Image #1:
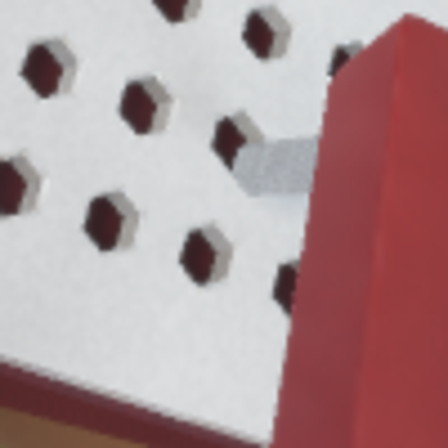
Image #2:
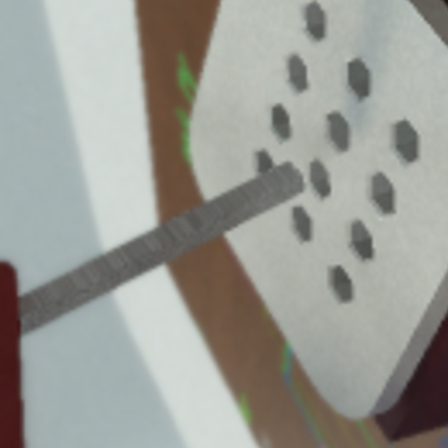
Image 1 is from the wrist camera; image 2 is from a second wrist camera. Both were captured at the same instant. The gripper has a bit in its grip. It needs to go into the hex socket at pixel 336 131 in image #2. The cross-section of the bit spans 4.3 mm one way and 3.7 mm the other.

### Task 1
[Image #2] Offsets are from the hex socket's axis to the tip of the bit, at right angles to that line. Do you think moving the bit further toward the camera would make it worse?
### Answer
Yes
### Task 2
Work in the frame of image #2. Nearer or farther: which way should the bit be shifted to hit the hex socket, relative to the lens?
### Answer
Farther
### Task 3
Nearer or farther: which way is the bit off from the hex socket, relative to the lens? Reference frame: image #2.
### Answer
Nearer
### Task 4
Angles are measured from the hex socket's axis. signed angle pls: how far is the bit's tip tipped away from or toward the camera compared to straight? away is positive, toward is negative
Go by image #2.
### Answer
-3°
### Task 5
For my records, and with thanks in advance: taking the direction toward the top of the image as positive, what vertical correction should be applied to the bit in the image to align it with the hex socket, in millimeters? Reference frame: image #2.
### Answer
+3.7 mm
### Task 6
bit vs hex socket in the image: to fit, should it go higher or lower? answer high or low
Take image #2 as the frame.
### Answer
high
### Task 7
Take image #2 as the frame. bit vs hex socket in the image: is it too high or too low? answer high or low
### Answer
low
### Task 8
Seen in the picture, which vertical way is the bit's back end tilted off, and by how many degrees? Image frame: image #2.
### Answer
Down, 11°
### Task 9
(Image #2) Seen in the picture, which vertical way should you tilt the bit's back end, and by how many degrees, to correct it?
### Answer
Up, 11°
